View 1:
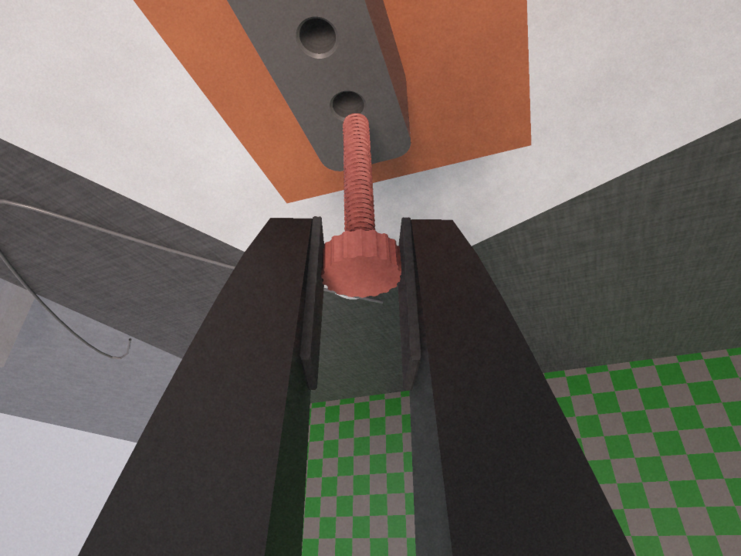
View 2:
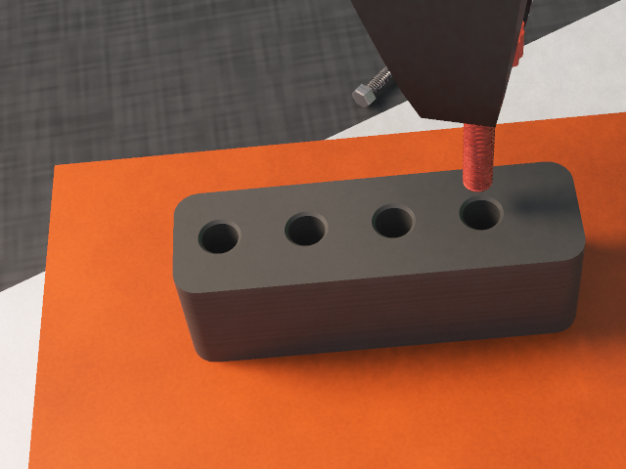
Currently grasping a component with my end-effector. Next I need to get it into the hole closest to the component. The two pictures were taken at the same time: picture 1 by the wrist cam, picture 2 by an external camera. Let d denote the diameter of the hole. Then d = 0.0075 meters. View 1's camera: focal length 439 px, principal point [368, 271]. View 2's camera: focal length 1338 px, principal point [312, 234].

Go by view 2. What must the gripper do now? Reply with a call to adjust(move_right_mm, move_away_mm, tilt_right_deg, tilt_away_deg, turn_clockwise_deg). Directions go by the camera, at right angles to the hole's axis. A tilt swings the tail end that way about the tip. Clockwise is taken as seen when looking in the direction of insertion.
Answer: adjust(0.9, -2.2, -1, -2, 0)

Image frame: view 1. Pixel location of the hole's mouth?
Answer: [348, 107]

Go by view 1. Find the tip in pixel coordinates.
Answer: [355, 123]

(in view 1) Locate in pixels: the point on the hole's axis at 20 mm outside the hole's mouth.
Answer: [346, 168]

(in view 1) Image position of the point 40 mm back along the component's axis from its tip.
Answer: [361, 274]

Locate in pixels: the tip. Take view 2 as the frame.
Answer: [477, 181]

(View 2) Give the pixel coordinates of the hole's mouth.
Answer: [481, 212]

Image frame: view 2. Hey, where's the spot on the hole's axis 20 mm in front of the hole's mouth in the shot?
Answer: [482, 148]

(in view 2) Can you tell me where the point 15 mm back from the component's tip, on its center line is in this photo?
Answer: [479, 129]

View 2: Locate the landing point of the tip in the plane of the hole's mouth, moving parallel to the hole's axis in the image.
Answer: [477, 204]

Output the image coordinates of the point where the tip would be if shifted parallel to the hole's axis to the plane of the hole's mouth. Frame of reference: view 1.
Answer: [356, 102]
